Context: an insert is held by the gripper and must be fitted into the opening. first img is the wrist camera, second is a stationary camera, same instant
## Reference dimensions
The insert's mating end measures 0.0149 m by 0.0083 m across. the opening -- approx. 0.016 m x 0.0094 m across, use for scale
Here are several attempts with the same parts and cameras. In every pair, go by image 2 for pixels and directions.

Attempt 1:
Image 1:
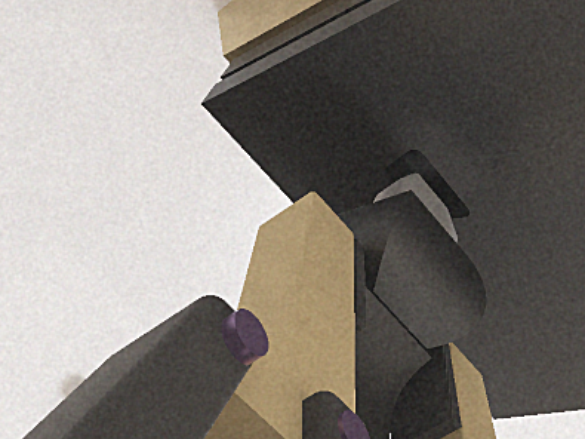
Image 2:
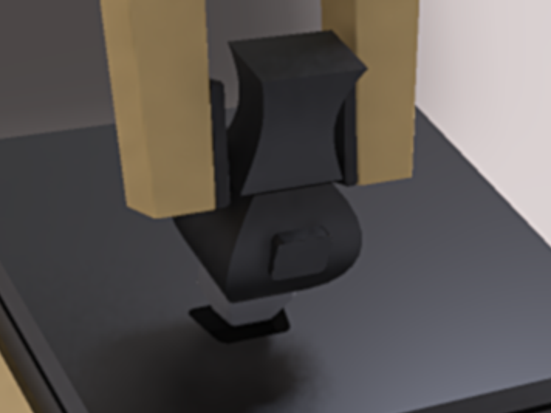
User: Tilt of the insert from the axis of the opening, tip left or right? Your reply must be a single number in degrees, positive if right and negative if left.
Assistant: 0

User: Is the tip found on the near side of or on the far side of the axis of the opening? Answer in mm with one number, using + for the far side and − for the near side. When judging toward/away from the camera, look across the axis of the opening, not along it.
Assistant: 0.0

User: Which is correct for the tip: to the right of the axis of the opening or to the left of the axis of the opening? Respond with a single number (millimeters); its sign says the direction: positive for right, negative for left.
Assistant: 0.0

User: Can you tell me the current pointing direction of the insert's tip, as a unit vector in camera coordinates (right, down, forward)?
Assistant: [-0.15, 0.75, 0.65]

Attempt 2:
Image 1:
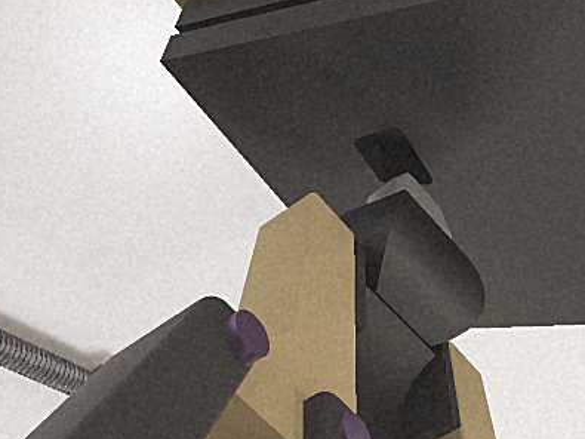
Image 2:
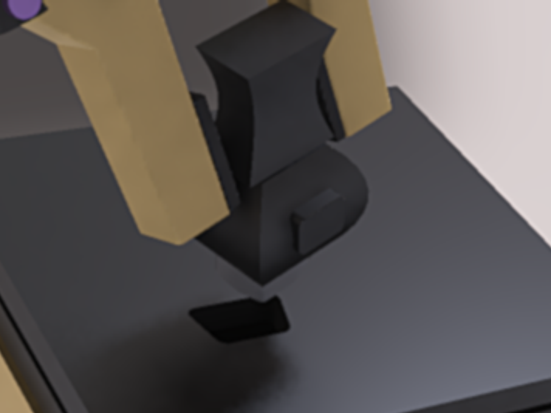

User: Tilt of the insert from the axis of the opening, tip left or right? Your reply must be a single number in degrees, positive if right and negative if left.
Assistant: +9

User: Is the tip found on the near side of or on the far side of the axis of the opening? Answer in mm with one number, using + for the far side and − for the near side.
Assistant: +4.6

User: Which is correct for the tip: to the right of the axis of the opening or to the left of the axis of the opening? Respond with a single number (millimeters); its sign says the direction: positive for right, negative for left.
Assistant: +2.5

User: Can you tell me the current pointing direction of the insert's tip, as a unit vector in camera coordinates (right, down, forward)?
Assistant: [0.02, 0.70, 0.72]

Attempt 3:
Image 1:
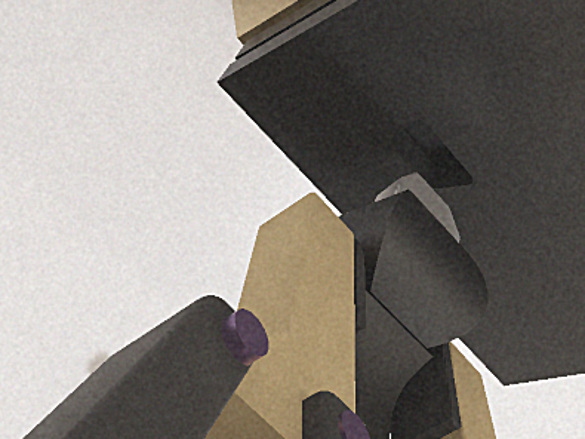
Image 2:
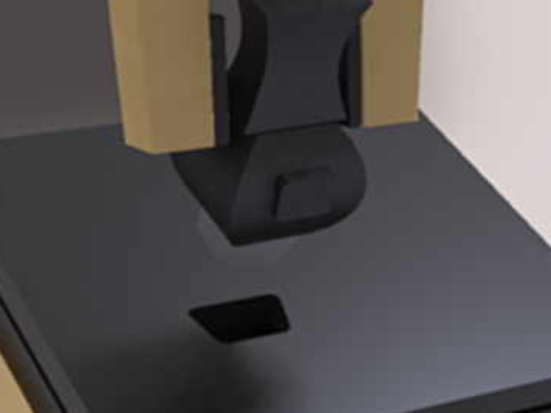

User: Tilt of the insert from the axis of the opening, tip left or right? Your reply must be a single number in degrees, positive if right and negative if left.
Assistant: 0

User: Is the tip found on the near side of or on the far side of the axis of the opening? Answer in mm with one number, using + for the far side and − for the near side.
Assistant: +1.9

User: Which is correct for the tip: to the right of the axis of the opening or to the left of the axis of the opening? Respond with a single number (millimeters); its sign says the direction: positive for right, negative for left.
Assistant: -1.4

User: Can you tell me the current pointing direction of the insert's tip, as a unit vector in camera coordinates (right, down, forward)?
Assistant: [-0.15, 0.74, 0.65]
